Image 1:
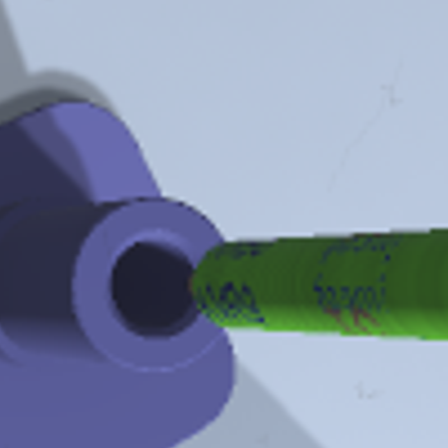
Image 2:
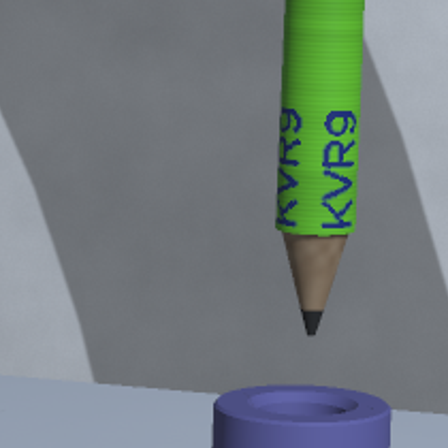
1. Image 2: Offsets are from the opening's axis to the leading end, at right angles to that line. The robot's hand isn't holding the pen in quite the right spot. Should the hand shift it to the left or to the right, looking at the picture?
It should shift it to the left.
